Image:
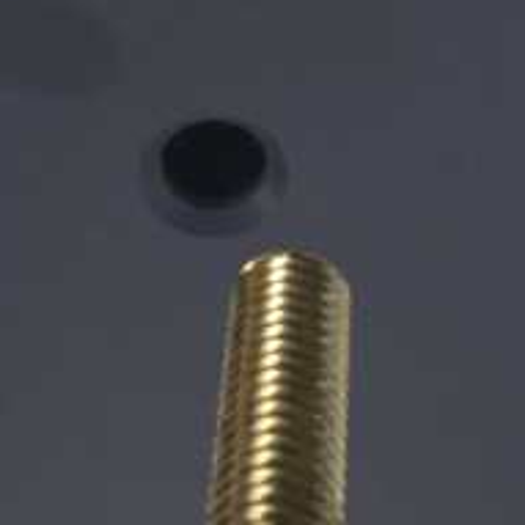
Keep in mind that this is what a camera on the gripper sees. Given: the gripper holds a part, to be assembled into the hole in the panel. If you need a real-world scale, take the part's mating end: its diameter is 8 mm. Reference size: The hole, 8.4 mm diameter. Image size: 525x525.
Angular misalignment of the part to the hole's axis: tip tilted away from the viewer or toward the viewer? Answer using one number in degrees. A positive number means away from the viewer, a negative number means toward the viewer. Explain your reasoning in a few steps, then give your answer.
Tip at (291, 291)
10 mm back along its center line: (283, 402)
If it were straight, that would be at (295, 400)
The difference has a component of 2.5 px away from the viewer
At about 12.52 px/mm, that's 2.5 / 12.52 = 0.2 mm
Its back end leans asin(0.2 / 10) = 1° that way, so its tip points toward the viewer
Final answer: -1

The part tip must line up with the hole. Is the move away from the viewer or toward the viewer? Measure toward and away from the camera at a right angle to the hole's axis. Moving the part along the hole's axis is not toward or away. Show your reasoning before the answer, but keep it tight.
Tip at (291, 291), hole at (213, 177)
Gap along the axis ≈ 16.9 mm
Pushed straight in, it lands at (286, 142)
Its miss has a component of 34.6 px toward the viewer
Scale that way ≈ 10.89 px/mm
Offset = 34.6 / 10.89 = 3.2 mm
Final answer: Away

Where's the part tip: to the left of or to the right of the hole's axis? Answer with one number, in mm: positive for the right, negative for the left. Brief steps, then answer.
Tip at (291, 291), hole at (213, 177)
Gap along the axis ≈ 16.9 mm
Pushed straight in, it lands at (286, 142)
Its miss has a component of 73.7 px to the right
Scale that way ≈ 13.12 px/mm
Offset = 73.7 / 13.12 = 5.6 mm
Final answer: 5.6

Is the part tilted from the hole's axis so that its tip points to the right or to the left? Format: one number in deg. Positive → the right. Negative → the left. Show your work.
Tip at (291, 291)
10 mm back along its center line: (283, 402)
If it were straight, that would be at (295, 400)
The difference has a component of 11.6 px to the left
At about 16.09 px/mm, that's 11.6 / 16.09 = 0.7 mm
Its back end leans asin(0.7 / 10) = 4° that way, so its tip points to the right
Final answer: 4

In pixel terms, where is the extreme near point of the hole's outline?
(212, 131)

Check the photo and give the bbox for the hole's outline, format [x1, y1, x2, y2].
[158, 131, 267, 221]

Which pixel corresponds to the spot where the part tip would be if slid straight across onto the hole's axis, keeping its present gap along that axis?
(208, 329)
